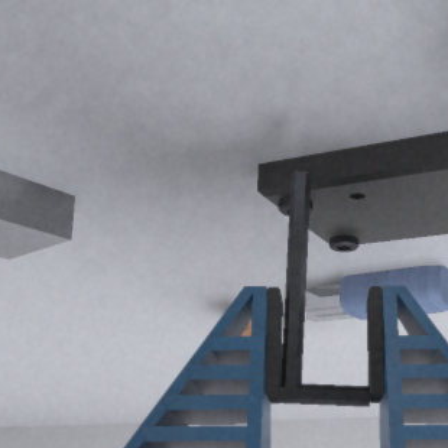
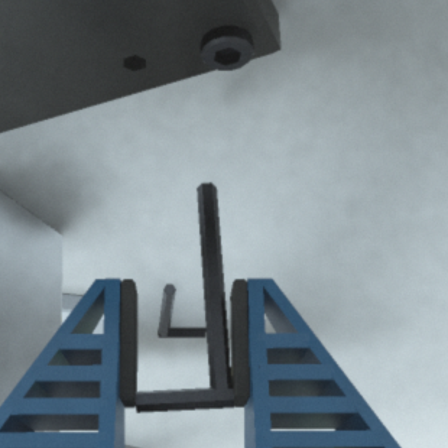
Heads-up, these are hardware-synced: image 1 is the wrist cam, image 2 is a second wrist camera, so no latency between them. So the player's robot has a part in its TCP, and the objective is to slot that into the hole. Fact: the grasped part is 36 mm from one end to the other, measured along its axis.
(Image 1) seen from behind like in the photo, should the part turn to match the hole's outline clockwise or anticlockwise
anticlockwise
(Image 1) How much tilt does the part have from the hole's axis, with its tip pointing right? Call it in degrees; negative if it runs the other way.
1
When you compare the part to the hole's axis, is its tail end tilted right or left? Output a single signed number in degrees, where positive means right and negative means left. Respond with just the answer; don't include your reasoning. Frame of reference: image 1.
-1
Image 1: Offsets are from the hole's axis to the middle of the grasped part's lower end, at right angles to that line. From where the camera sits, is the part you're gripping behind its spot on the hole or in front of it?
In front
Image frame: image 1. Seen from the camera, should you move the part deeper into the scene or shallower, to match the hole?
Deeper
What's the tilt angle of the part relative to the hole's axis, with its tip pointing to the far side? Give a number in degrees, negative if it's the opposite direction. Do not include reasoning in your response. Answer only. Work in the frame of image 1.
-4
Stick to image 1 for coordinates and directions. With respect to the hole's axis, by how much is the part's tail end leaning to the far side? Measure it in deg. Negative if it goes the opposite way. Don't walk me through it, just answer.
4
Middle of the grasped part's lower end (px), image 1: (301, 173)
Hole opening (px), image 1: (357, 196)
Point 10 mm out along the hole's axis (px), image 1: (356, 247)
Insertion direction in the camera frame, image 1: [0.02, -0.99, 0.17]
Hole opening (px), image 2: (134, 63)
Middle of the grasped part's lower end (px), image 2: (206, 186)
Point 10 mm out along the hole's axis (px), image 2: (135, 130)
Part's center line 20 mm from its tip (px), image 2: (215, 304)
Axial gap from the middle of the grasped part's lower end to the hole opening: 6 mm
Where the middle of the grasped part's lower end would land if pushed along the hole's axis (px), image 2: (205, 154)
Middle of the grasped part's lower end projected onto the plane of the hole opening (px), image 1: (301, 140)
